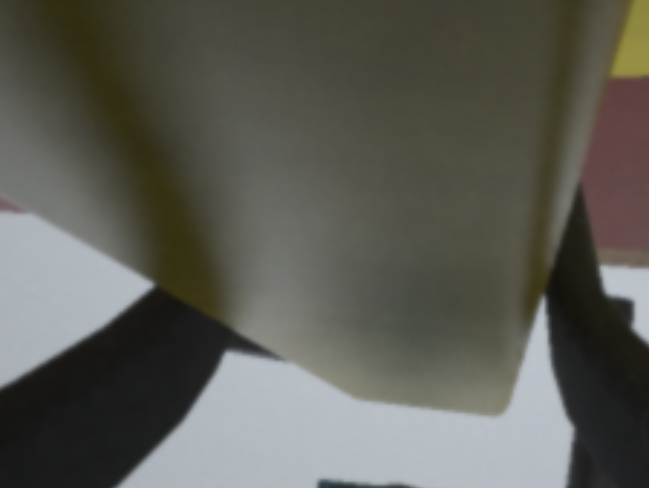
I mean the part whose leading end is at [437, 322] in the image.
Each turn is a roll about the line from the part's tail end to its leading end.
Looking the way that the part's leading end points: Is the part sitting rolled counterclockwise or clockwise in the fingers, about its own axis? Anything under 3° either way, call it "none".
clockwise
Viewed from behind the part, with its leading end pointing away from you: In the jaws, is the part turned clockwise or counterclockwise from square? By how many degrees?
7° clockwise
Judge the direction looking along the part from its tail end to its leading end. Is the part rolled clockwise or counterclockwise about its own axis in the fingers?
clockwise
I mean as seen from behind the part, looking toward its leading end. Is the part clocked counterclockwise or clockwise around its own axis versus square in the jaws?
clockwise
